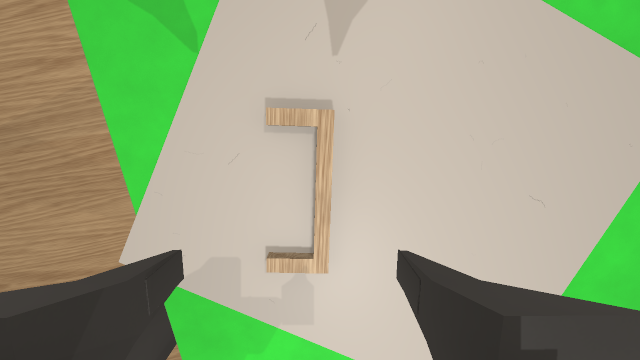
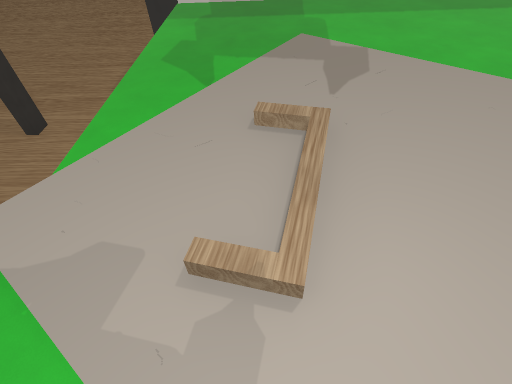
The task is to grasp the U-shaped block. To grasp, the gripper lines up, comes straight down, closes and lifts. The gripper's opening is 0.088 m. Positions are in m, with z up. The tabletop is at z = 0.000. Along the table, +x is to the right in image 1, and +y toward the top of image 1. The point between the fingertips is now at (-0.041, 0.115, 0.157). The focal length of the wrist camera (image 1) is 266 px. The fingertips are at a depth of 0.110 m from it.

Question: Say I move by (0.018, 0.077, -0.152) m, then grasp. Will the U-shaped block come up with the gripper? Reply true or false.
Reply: false

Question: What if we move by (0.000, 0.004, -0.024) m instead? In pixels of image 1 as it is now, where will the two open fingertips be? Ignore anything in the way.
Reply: (206, 233) and (382, 233)

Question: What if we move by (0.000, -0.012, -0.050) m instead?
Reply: (225, 242) and (371, 242)

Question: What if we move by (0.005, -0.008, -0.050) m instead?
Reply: (233, 235) and (379, 236)
